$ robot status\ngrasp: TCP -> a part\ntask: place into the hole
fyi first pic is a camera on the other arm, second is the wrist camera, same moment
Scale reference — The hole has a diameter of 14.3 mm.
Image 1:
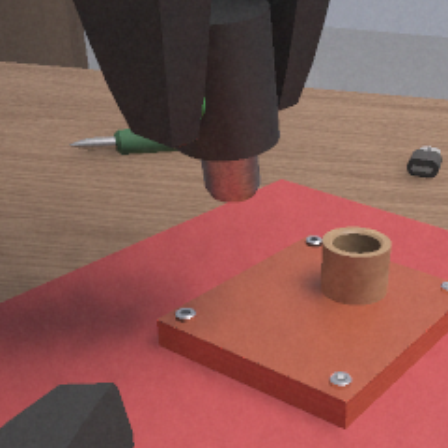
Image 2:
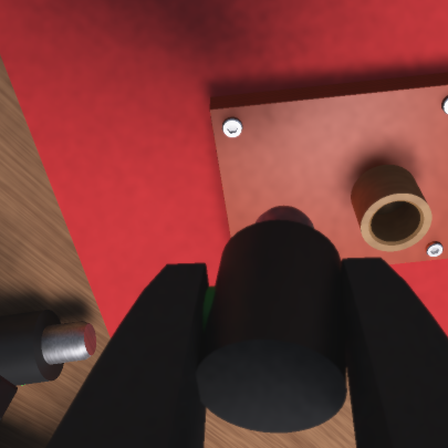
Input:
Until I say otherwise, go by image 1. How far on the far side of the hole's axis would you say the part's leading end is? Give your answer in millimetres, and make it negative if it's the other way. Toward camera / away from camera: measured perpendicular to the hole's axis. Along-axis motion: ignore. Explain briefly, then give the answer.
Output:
Image 1: tip at (233, 191), hole at (356, 241)
Image 2: tip at (284, 225), hole at (396, 223)
Let g be the gap along the axis, d the offset away from image 1's camera, and s the offset to the right in image 1
s ≈ -33.8 mm
In image 1 it looks 10.6 mm out along the axis: 0.9 g + 0.43 d + 0.04 s = 10.6
In image 2 it looks -23.6 mm across the axis (right is positive): 0.97 d + 0.26 s = -23.6
Solving: g = 20.6 mm, d = -15.3 mm
Answer: -15.3
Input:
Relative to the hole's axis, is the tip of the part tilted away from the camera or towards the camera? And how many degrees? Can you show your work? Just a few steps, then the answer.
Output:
Tip at (233, 191)
30 mm back along its center line: (219, 76)
If it were straight, that would be at (229, 71)
The difference has a component of 4.1 px towards the camera
At about 1.12 px/mm, that's 4.1 / 1.12 = 3.7 mm
Its rear end leans asin(3.7 / 30) = 7° that way, so its tip points away from the camera
Answer: 7 degrees away
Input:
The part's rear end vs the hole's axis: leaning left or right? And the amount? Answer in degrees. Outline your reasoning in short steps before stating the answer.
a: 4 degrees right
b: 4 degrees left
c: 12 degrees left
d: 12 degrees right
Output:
Tip at (233, 191)
30 mm back along its center line: (219, 76)
If it were straight, that would be at (229, 71)
The difference has a component of 9.0 px left
At about 4.37 px/mm, that's 9.0 / 4.37 = 2.1 mm
Its rear end leans asin(2.1 / 30) = 4° that way, so its tip points right
Answer: b
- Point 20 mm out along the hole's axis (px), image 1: (360, 176)
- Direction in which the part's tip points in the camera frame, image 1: [-0.02, 0.77, 0.64]
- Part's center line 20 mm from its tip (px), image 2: (279, 285)
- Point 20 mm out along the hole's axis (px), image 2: (415, 269)
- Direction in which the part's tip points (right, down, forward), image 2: [0.07, -0.62, 0.78]
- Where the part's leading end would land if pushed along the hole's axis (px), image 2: (278, 180)
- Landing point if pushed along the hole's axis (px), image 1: (236, 262)
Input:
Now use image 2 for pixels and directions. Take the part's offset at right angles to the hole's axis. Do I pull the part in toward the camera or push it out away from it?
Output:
Push it out away from the camera, 25.1 mm.
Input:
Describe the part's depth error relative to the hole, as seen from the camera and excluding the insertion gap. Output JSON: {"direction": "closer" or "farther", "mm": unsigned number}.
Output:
{"direction": "closer", "mm": 25.1}
